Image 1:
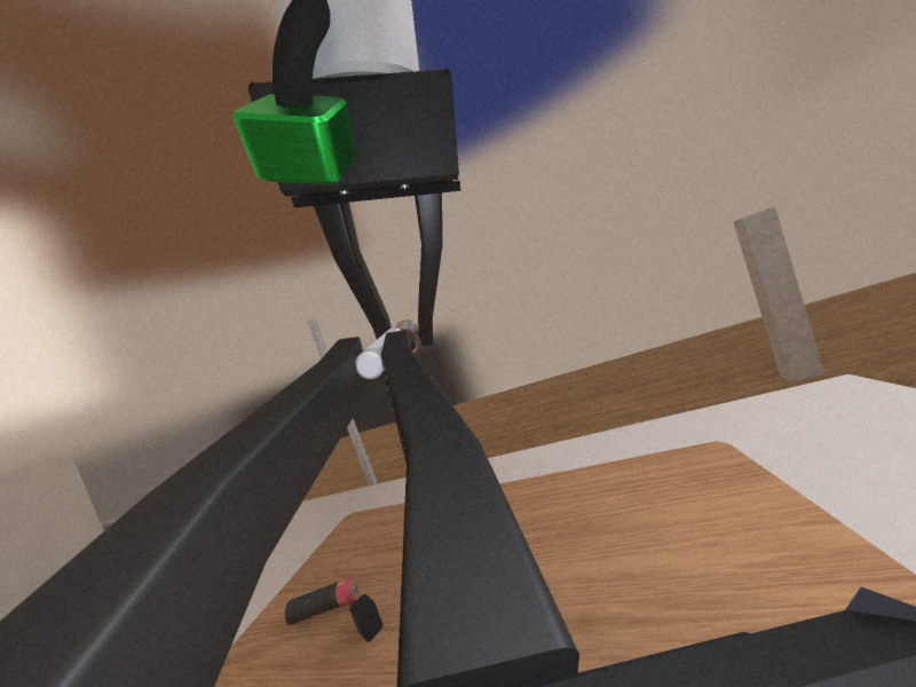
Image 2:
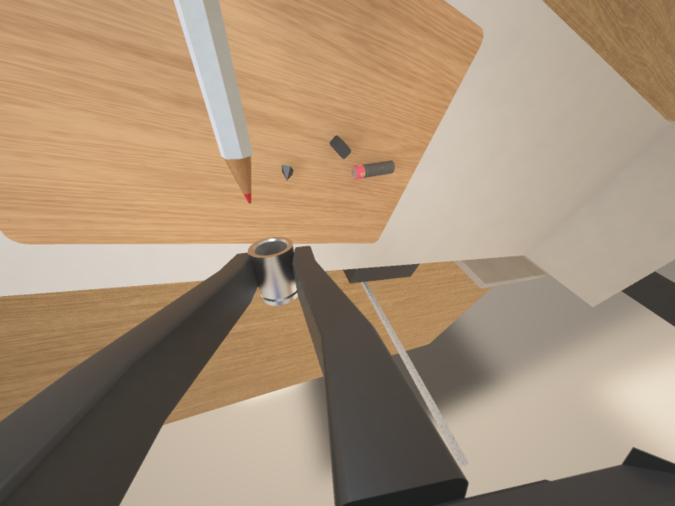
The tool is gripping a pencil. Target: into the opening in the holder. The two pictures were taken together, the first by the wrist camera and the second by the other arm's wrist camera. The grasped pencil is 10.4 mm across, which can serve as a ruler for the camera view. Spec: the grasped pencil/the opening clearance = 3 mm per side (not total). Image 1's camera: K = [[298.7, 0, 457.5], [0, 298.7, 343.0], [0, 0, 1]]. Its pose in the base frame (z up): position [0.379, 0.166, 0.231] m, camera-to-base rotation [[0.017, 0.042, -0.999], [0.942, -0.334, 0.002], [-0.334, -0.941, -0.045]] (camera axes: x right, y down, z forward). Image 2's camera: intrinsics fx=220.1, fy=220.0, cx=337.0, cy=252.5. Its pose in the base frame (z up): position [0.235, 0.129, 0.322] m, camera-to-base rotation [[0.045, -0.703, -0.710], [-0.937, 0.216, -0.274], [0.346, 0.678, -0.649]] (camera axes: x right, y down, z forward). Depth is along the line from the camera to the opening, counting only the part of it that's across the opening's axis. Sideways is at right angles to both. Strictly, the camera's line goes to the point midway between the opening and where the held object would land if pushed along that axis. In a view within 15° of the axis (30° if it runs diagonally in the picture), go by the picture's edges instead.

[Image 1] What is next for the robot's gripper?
Tilt the pencil's back end 4° right and 6° farther from the camera, pivoting on its leading end. Shift the pencil 6 mm right and 16 mm farther from the camera. Then push it straight in.

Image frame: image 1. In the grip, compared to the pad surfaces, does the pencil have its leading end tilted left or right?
right

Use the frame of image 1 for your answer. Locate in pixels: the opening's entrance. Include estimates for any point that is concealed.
x=405, y=343

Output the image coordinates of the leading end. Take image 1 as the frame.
x=399, y=331

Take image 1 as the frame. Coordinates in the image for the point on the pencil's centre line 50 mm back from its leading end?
x=385, y=346

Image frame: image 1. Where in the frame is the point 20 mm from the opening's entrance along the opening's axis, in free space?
x=404, y=352

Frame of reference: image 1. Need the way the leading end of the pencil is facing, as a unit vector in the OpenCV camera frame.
[-0.07, -0.18, 0.98]

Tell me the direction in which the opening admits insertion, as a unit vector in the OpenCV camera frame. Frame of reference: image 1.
[-0.11, -0.30, 0.95]

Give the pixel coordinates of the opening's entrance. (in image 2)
x=270, y=246

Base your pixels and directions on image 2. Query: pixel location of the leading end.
x=249, y=203

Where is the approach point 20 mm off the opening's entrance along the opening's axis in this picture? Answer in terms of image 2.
x=261, y=209

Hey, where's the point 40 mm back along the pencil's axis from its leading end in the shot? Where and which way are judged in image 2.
x=214, y=68

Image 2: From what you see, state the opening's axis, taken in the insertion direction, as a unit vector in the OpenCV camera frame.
[0.05, 0.86, 0.50]

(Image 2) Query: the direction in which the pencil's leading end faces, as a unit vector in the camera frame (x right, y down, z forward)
[0.01, 0.80, 0.60]

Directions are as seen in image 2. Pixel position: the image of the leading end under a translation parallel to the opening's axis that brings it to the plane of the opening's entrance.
x=265, y=264

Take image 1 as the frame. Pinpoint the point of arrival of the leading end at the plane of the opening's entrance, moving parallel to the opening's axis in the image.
x=402, y=321

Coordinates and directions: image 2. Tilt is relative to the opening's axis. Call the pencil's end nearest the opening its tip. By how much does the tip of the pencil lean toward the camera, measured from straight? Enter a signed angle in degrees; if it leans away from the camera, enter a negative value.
-8°

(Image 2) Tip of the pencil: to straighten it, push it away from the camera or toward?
Toward
